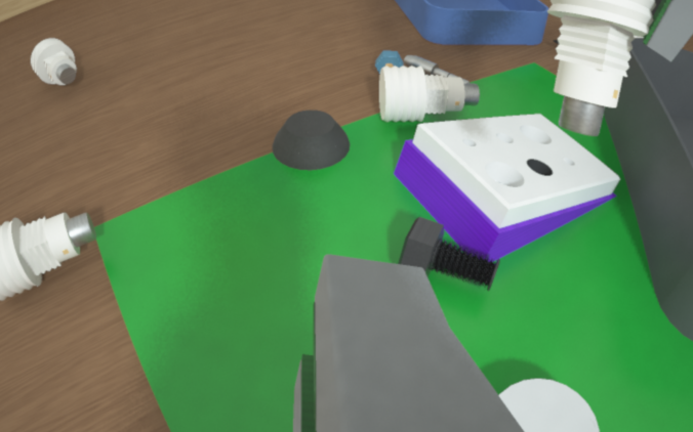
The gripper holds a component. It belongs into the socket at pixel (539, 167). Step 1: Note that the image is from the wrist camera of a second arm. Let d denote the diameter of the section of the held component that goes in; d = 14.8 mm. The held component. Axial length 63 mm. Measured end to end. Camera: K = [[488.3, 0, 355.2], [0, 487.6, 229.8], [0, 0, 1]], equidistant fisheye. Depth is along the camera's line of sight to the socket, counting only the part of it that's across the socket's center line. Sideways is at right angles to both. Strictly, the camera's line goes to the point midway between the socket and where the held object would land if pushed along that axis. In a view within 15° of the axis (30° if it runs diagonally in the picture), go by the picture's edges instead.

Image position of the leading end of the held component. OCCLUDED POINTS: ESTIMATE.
[578, 130]
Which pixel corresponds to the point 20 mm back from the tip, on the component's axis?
[590, 74]
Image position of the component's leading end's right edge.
[597, 135]
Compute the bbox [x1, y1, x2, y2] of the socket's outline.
[526, 159, 552, 175]
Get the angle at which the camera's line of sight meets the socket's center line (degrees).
64
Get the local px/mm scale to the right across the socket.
1.9
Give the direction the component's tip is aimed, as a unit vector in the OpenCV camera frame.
[-0.12, 0.91, 0.41]
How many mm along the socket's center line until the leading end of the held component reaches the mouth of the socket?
56.3 mm
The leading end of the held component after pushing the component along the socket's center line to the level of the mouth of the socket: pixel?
[518, 247]
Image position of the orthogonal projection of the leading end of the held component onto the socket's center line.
[581, 74]
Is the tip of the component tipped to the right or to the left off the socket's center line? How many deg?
12 degrees right
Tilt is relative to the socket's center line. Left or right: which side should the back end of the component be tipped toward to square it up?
Right
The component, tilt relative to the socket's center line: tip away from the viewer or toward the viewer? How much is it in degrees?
13 degrees toward
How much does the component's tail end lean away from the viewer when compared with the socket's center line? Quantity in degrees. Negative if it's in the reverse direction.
+13
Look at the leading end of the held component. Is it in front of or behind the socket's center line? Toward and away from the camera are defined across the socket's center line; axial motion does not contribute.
In front
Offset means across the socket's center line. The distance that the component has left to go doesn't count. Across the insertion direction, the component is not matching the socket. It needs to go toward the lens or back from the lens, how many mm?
Back from the lens, 75.5 mm.
